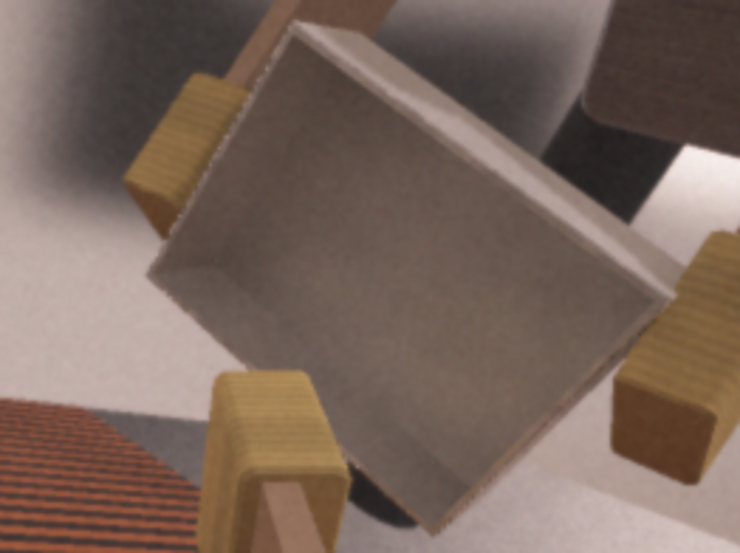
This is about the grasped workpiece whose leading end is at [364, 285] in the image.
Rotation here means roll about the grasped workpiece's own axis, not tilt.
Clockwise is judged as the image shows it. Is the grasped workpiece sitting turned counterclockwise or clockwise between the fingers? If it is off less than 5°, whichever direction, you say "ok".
clockwise
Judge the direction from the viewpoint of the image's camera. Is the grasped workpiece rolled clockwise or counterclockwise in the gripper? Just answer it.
clockwise
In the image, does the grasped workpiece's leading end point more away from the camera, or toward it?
toward
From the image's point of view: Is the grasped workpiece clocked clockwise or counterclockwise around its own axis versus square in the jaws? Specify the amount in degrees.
clockwise, 18°
